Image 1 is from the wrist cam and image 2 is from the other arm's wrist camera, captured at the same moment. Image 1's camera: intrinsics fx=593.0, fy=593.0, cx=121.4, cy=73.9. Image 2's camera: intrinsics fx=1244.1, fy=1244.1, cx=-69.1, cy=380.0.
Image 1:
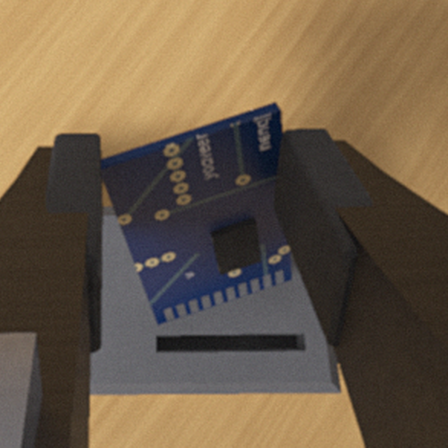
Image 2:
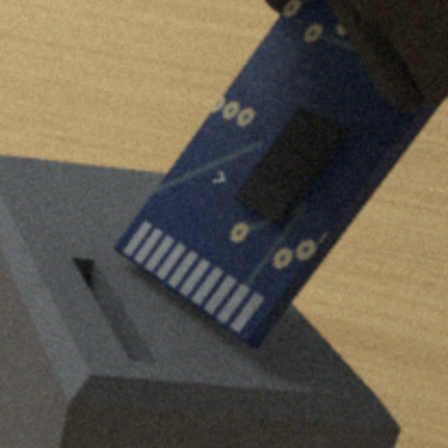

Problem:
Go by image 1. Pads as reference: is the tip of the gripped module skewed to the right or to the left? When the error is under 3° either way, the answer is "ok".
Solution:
Right
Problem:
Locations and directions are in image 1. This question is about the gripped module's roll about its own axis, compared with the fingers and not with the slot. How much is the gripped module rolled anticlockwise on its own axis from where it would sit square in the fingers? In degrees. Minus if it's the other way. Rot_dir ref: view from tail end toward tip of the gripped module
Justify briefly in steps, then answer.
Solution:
Across its tip, its midline runs from (156, 321) to (289, 276)
Square in the fingers, that would run from (154, 307) to (294, 289)
So it's rolled about 12° anticlockwise
So: 12
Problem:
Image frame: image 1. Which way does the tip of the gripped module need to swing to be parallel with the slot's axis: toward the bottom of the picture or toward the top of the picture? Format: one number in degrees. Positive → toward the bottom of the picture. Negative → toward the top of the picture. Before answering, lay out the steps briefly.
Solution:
Tip at (223, 298)
30 mm back along its center line: (198, 180)
If it were straight, that would be at (250, 298)
The difference has a component of 121.0 px toward the top of the picture
At about 8.76 px/mm, that's 121.0 / 8.76 = 13.8 mm
Its tail end leans asin(13.8 / 30) = 27° that way, so its tip points toward the bottom of the picture
So: -27
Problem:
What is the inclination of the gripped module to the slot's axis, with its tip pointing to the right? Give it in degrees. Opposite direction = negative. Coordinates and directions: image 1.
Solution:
9
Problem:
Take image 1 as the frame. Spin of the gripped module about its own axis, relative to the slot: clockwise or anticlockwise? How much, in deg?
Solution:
16° anticlockwise
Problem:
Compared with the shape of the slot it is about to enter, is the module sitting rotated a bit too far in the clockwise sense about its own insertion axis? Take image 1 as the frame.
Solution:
No
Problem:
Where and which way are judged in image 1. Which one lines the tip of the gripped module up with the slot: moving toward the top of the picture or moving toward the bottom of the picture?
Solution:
Down
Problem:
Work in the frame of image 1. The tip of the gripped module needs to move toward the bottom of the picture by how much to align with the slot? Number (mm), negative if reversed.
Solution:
6.5
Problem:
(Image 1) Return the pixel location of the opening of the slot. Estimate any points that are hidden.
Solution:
(230, 343)
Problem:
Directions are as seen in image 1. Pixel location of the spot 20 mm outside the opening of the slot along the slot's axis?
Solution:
(247, 354)
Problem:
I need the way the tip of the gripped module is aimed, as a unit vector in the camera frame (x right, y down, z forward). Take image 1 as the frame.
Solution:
[0.22, 0.74, 0.64]
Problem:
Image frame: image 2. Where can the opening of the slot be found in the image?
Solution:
(110, 305)
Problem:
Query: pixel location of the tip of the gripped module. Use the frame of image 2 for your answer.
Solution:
(179, 295)
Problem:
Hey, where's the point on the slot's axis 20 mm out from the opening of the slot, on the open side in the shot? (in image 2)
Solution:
(160, 91)
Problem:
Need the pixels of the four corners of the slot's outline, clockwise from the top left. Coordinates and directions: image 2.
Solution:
(71, 257), (94, 259), (158, 363), (130, 360)
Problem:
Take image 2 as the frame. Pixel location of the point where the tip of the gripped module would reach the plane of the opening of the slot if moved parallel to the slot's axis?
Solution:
(175, 309)
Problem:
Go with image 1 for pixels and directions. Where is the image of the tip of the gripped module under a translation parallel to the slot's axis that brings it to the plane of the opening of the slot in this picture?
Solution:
(222, 298)
